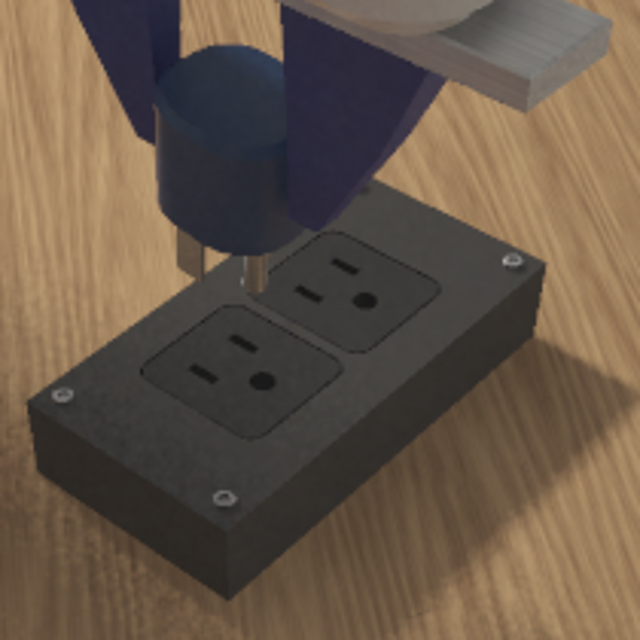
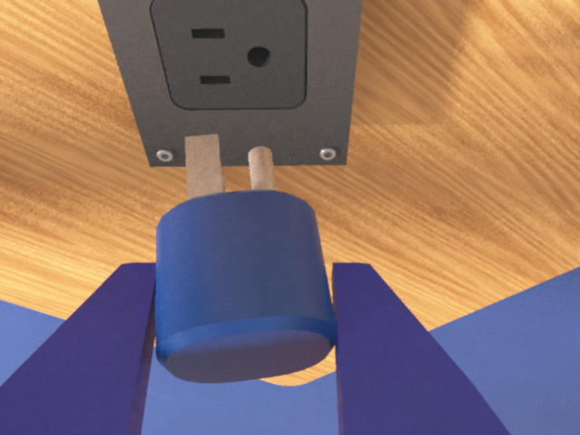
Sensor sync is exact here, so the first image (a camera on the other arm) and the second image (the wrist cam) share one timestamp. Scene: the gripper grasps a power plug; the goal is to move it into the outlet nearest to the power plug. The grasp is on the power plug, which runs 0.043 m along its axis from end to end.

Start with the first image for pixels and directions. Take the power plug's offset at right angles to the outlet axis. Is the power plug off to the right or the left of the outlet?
It's off to the left.
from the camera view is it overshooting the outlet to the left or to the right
to the left
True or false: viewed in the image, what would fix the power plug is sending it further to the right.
True
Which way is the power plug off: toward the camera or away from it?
Toward the camera, 3 mm.
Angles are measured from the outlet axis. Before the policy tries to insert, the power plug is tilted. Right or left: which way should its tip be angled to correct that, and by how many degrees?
Right, 2 degrees
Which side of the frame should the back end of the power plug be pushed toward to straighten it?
Left
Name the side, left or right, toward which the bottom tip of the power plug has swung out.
left
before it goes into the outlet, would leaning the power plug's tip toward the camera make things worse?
no
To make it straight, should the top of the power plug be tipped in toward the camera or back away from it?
It should be tipped 8 degrees back away from the camera.
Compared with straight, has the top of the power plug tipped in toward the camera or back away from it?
It has tipped 8 degrees in toward the camera.
